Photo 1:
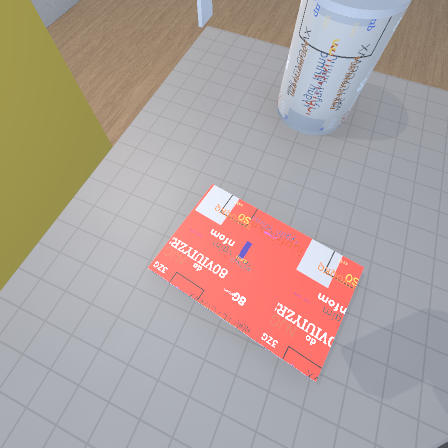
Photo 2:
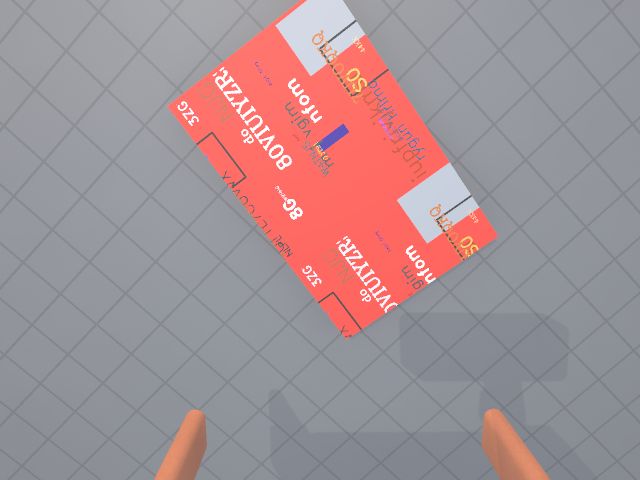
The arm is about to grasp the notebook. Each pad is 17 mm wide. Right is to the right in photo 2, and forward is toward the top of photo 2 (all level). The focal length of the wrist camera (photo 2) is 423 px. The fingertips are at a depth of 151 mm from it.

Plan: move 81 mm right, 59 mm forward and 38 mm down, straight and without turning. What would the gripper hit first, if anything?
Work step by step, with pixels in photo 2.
Path of the gripper's tip: (344, 428) to (533, 244)
Height above the table: 73 mm to 35 mm
Nothing is in the way.
Answer: Nothing
